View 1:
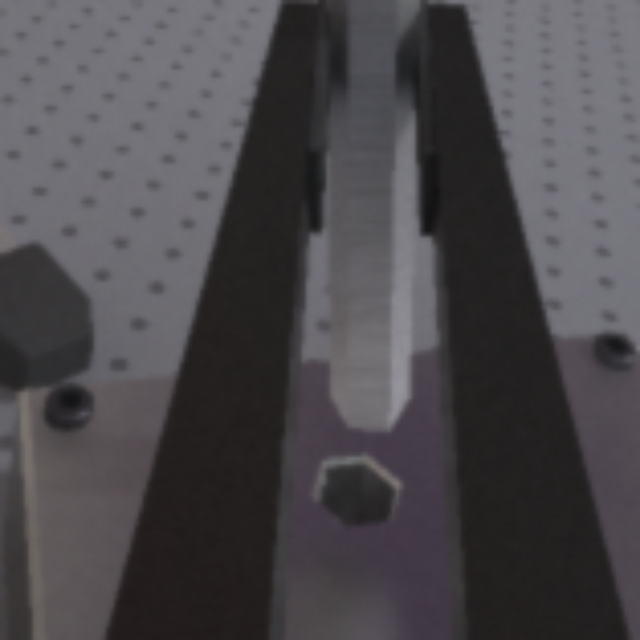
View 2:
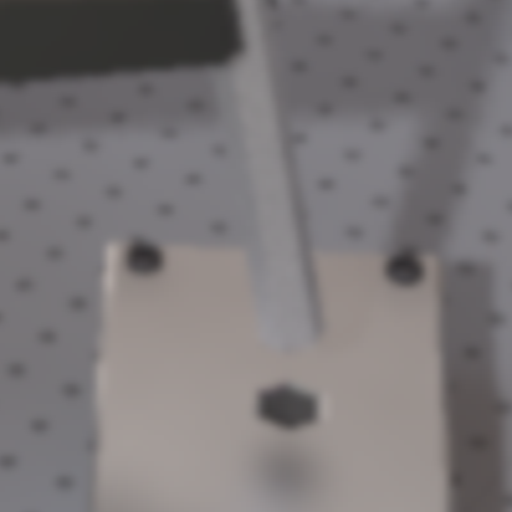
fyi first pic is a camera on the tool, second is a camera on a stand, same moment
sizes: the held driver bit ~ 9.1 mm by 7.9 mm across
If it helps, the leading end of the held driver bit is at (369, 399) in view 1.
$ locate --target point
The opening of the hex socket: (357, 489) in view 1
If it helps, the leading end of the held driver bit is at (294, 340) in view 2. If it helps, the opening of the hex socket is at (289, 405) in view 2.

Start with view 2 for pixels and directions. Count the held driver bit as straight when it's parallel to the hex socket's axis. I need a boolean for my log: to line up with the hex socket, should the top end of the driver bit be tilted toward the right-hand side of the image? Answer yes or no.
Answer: yes
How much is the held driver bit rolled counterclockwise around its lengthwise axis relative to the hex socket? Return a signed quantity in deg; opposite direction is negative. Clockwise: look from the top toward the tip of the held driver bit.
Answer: -18.0
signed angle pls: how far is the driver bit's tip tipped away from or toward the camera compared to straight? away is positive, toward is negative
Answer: -11.4°
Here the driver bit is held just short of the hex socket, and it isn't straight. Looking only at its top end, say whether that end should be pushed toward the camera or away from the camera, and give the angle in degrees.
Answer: Toward the camera, 11.4°
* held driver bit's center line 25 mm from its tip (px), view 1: (371, 236)
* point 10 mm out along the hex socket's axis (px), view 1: (368, 412)
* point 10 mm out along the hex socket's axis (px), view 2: (292, 348)
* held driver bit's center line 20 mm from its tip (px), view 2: (270, 207)
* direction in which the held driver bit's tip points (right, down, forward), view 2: [0.19, 0.92, 0.35]
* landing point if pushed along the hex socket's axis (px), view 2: (290, 405)
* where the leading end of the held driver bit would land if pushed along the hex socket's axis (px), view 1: (356, 488)
